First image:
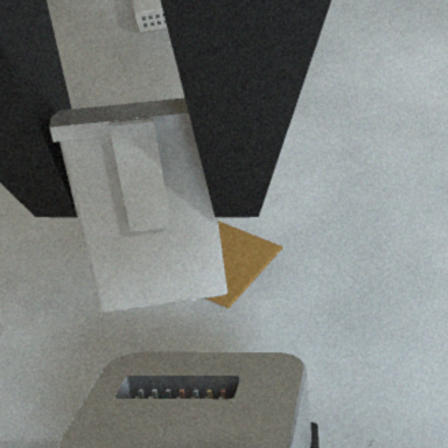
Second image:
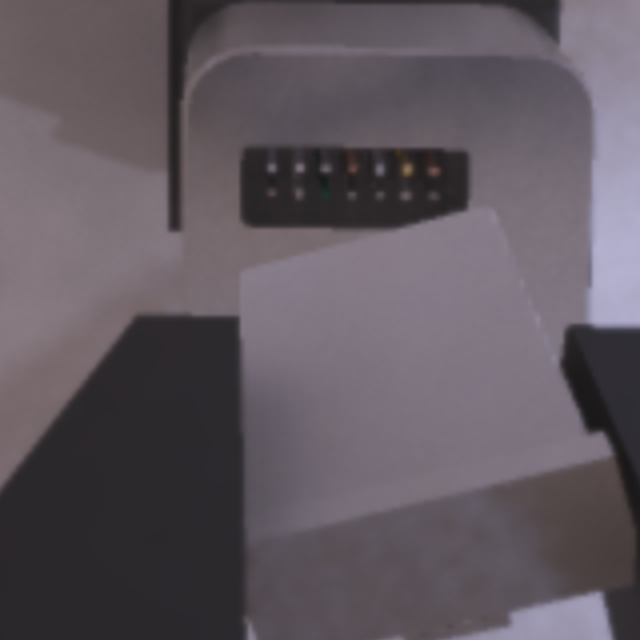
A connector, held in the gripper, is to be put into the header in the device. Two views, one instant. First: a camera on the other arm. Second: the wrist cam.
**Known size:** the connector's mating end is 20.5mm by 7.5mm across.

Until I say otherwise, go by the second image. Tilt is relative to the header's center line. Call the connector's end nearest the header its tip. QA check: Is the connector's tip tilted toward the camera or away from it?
The tip is tilted 3° toward the camera.

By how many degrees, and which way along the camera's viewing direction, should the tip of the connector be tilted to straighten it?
3° away from the camera

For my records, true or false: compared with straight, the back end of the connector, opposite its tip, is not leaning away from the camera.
False

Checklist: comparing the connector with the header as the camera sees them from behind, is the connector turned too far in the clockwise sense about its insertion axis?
No

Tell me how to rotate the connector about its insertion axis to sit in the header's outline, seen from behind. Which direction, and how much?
Clockwise, 18 degrees

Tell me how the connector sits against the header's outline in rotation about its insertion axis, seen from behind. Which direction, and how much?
Counterclockwise, 18 degrees

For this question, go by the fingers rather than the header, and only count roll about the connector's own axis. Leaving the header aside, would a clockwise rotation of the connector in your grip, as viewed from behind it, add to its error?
No

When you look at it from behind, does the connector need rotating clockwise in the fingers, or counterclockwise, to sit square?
clockwise

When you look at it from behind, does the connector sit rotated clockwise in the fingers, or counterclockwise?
counterclockwise
